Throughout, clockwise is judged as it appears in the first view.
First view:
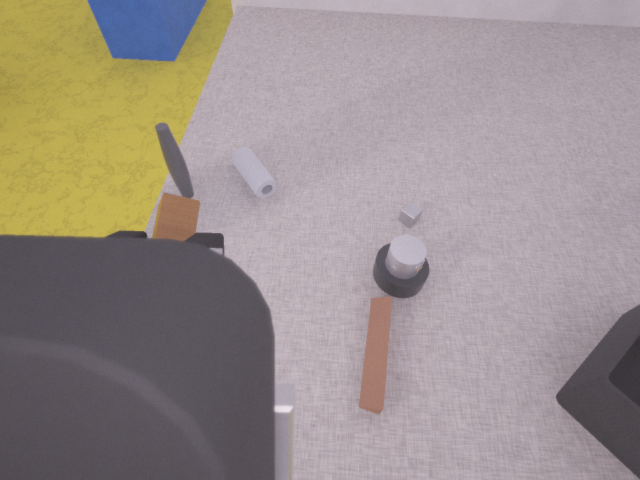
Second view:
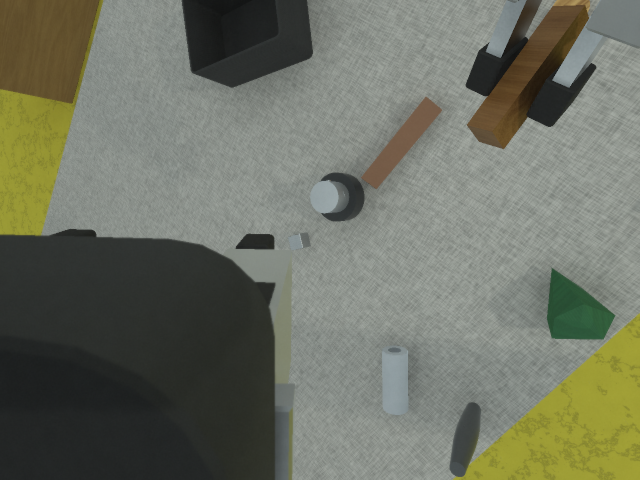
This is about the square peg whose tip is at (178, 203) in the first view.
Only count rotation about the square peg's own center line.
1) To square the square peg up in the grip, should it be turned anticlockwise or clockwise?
anticlockwise
